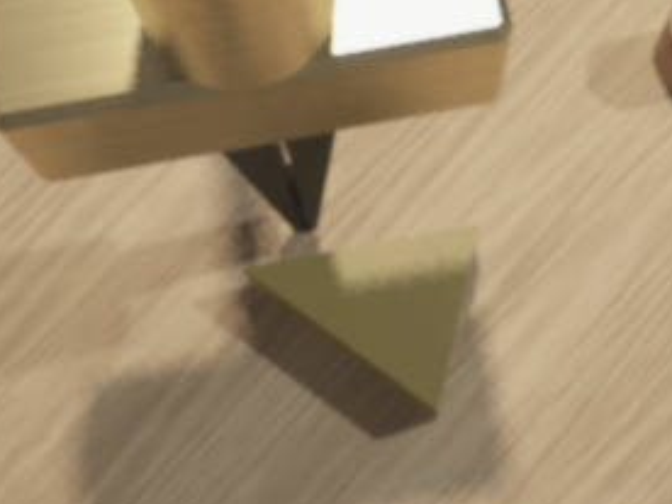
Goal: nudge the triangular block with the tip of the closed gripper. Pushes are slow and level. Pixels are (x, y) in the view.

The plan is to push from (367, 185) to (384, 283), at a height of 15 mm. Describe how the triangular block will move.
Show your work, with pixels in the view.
In the view, it goes mostly down.
The center of mass is at (386, 307).
The push's line passes through the center of mass.
Pushing down, through the center of mass, slides it with almost no turn.
Answer: It slides along with almost no turn.
